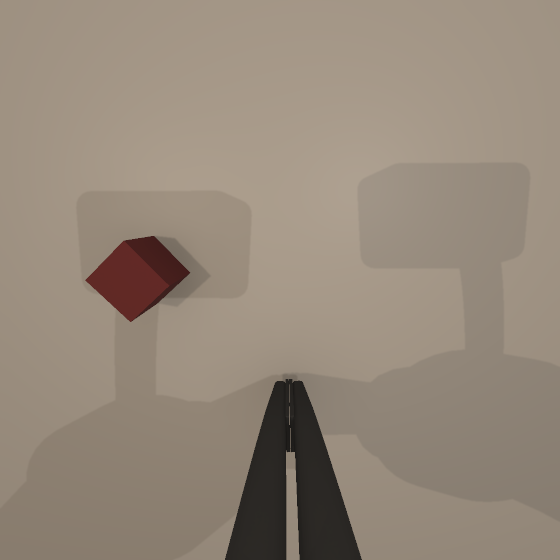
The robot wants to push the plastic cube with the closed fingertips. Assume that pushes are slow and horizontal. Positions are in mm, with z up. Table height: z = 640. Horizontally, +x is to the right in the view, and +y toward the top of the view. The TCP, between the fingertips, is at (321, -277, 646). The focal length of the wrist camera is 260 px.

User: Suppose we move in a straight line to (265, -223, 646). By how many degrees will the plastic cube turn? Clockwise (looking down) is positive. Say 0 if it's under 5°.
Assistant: 0
